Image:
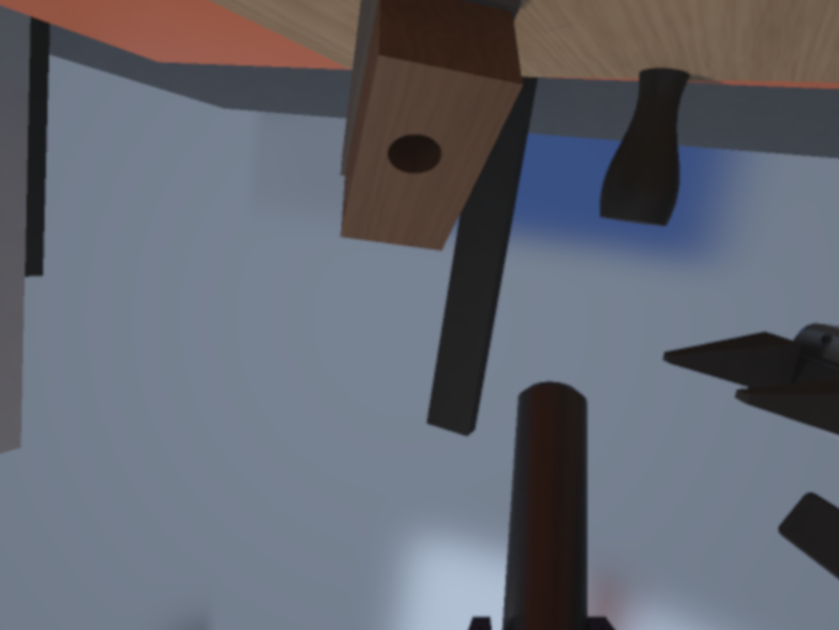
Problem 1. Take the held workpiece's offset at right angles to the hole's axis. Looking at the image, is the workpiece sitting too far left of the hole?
No

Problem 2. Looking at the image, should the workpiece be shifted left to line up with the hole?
Yes

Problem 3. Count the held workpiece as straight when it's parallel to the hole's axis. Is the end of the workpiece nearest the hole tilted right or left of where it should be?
right

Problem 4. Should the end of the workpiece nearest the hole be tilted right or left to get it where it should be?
left

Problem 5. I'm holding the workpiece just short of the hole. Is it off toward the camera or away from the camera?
It's off toward the camera.

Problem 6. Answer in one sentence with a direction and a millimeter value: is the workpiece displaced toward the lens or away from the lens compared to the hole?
It is displaced 13.4 mm toward the lens.

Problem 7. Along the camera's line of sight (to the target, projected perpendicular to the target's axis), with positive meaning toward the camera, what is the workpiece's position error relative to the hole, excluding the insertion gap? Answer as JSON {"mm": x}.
{"mm": 13.4}

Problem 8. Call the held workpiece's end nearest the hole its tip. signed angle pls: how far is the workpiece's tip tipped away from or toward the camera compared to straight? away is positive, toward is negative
+5°

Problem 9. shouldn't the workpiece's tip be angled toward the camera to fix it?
yes

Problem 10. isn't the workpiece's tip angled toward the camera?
no
